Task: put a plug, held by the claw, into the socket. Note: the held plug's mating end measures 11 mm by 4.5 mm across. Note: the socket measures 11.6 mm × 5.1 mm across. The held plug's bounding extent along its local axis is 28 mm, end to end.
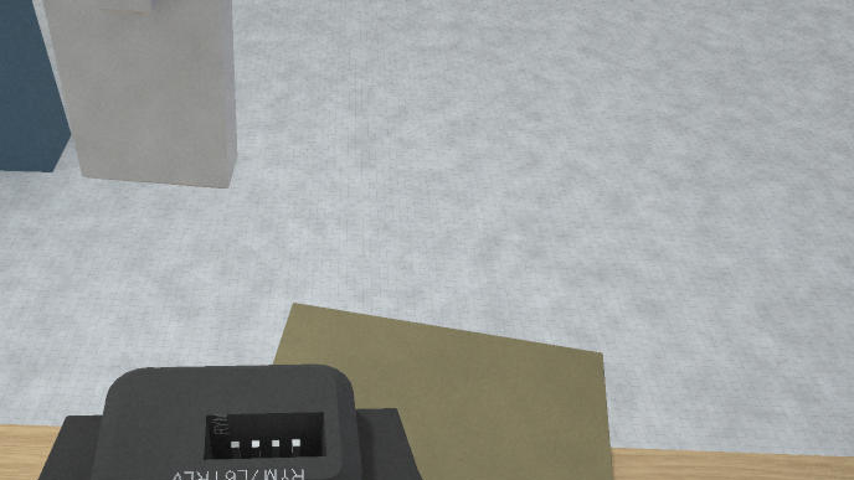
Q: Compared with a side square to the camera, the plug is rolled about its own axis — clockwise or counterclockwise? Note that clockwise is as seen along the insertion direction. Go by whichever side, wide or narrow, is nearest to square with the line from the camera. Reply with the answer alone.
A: Clockwise
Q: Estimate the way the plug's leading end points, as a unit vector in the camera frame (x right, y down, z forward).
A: [-0.05, 0.70, 0.71]
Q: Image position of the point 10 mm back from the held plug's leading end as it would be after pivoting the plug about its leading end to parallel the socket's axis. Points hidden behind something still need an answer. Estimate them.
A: (141, 42)
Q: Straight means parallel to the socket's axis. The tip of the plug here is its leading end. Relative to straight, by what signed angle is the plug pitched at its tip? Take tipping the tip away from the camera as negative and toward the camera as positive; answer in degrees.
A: +3°
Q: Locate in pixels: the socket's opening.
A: (265, 435)
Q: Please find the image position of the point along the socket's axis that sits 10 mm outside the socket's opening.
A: (262, 371)
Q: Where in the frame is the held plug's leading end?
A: (162, 169)
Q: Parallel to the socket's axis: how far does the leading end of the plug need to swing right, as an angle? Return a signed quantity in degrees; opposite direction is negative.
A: 1
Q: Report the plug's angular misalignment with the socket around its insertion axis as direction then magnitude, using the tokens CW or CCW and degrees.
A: CW 7
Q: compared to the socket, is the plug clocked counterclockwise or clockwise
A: clockwise
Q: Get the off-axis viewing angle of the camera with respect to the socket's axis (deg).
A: 33°
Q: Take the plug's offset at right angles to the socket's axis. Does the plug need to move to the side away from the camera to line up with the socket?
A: No
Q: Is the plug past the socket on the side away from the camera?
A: Yes
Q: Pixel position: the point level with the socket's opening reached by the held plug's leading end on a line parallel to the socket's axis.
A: (194, 369)
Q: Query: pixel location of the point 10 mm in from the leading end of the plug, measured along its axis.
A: (145, 38)
